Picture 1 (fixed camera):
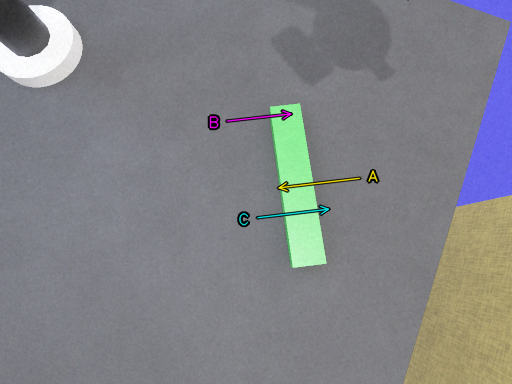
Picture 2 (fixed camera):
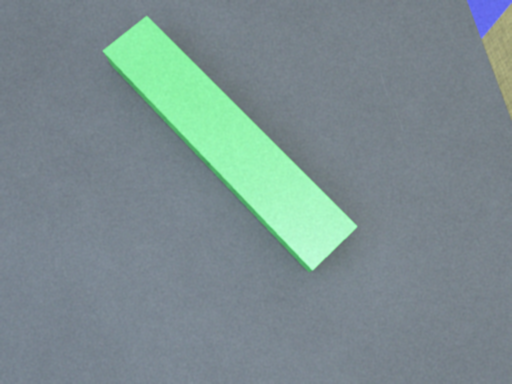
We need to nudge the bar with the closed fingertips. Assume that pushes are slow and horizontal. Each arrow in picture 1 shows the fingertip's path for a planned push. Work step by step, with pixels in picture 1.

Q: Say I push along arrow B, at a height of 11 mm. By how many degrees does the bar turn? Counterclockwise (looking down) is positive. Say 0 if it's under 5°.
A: Center of mass: (295, 182)
Path: (227, 121) to (290, 114)
Looking along the push, its line passes 72 mm left of the center of mass.
Pushing on the left turns it clockwise.
Answer: -15
